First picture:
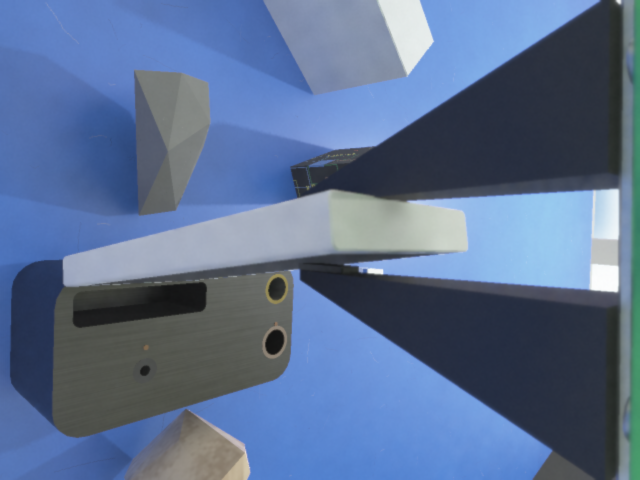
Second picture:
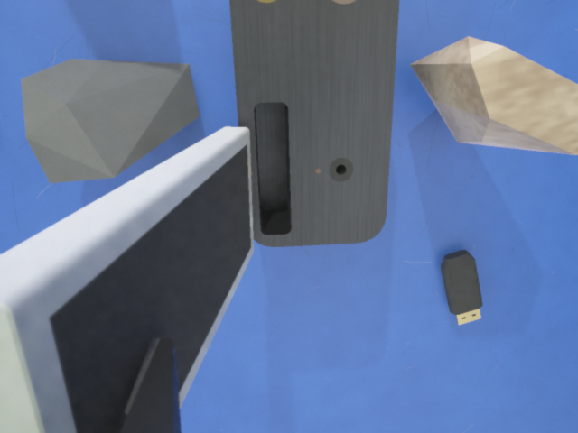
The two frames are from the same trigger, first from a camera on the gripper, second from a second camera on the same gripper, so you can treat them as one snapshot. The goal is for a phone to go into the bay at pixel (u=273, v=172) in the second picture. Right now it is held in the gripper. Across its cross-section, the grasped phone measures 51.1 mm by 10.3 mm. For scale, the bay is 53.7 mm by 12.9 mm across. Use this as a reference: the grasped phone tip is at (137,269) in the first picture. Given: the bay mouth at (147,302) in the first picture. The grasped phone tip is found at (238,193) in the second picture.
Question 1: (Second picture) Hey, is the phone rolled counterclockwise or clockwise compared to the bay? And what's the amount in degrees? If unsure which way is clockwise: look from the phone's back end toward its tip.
1 degree clockwise
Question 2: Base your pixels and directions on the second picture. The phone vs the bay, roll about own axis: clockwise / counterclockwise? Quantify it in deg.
1 degree clockwise
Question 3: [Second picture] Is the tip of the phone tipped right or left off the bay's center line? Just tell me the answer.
Right
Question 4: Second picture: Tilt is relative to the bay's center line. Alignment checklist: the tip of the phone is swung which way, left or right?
right
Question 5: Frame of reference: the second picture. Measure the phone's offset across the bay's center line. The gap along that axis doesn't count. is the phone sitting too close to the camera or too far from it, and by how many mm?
too far from the camera, 8.0 mm
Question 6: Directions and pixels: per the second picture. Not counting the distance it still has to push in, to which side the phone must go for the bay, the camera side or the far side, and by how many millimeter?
To the camera side, 8.0 mm.
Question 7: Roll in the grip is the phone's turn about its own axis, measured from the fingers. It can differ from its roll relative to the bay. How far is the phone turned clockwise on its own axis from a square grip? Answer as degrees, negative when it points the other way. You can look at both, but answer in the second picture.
1
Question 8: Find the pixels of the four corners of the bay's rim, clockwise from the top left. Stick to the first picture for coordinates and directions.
(73,292), (207,281), (206,311), (72,329)
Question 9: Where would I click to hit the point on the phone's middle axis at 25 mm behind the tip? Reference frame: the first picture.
(173,264)
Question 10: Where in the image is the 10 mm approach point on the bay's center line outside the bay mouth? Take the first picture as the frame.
(159,306)
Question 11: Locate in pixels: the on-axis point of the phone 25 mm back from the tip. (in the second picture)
(221,216)
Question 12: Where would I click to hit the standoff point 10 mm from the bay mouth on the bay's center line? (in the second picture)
(274,179)
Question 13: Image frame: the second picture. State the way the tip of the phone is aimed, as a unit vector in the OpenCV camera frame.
[0.11, -0.35, 0.93]
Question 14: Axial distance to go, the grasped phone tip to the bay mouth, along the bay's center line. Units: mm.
5.0 mm
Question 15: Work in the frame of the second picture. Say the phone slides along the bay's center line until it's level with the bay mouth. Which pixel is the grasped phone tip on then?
(239,189)
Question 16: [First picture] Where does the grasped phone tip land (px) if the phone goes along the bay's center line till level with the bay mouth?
(131,268)
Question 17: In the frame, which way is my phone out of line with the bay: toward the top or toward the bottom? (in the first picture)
top
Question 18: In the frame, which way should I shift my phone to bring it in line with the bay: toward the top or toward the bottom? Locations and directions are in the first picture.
bottom
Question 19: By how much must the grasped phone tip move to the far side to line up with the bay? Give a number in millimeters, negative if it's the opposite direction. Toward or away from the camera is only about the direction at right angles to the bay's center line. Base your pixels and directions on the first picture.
10.6
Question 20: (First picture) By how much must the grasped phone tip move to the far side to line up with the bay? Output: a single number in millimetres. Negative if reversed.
10.6
